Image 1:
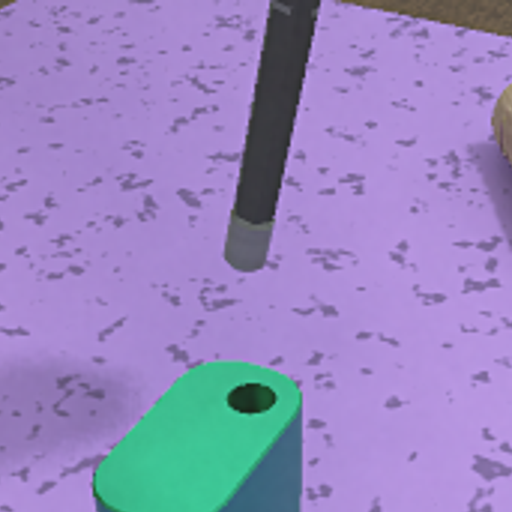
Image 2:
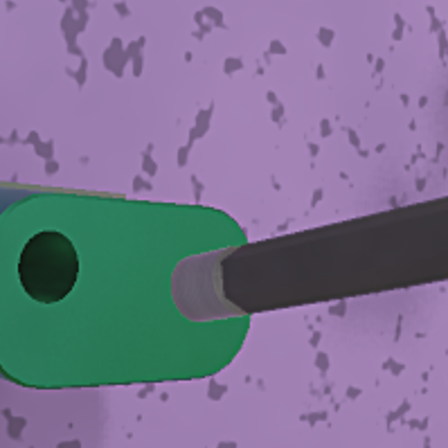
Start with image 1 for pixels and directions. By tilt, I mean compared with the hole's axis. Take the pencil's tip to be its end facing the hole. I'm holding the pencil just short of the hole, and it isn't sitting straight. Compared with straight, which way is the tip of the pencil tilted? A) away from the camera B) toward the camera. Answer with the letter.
A
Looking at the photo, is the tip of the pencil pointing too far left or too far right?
It's pointing too far left.
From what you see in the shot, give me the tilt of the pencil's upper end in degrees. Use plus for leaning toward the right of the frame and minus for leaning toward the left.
12°
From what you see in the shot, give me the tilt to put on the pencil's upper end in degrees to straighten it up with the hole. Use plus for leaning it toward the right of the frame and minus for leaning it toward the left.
-12°
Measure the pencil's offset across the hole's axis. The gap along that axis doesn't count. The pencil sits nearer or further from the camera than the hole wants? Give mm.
Nearer, 1.4 mm.
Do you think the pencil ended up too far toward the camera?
Yes
